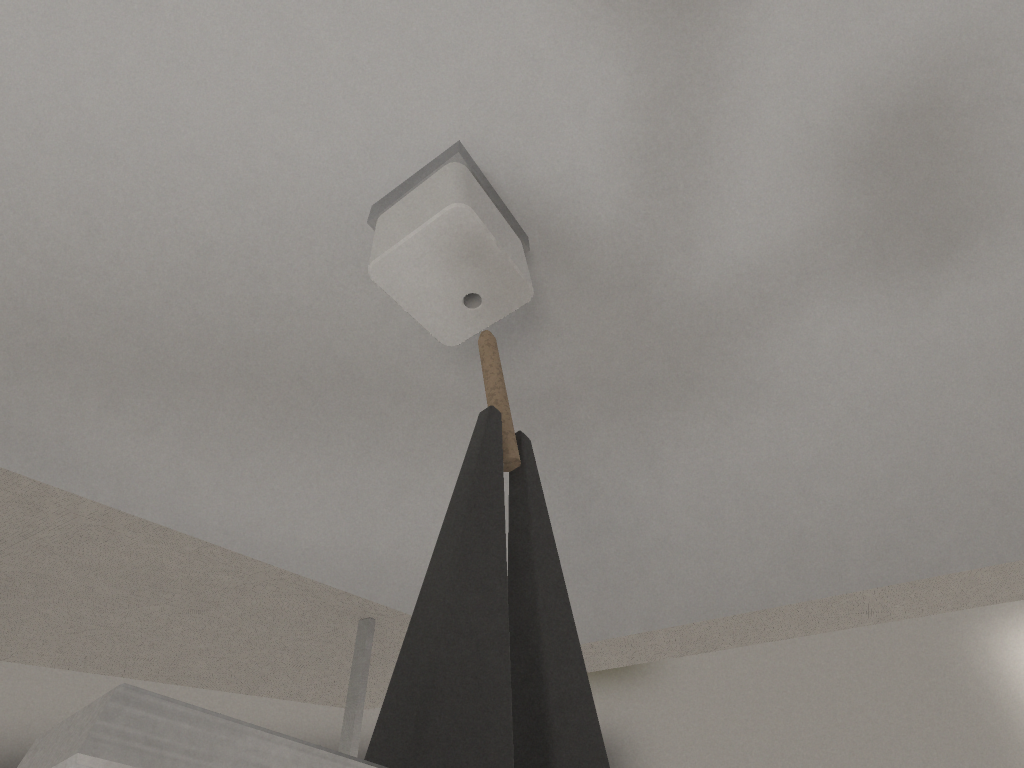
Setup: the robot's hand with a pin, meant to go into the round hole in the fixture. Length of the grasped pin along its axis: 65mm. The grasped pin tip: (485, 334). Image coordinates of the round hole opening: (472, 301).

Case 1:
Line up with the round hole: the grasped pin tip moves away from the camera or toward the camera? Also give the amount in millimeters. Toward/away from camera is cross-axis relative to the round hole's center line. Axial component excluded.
Away, 6 mm

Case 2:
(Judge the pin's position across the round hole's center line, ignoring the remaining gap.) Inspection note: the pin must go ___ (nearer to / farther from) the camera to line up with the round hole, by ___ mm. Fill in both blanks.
Farther from, 6 mm

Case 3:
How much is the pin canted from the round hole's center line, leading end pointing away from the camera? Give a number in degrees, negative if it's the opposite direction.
1

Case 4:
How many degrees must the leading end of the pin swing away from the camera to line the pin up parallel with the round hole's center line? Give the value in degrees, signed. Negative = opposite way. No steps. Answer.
-1

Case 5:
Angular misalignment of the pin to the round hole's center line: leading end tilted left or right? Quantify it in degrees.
Left, 2 deg

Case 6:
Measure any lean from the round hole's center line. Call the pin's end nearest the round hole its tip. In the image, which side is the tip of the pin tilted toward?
Left
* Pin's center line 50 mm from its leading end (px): (502, 427)
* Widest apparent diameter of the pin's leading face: 12 px
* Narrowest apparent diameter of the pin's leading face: 9 px
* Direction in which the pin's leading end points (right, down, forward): [-0.15, -0.69, 0.71]
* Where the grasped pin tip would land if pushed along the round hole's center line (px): (480, 290)
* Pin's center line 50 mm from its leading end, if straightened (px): (497, 430)
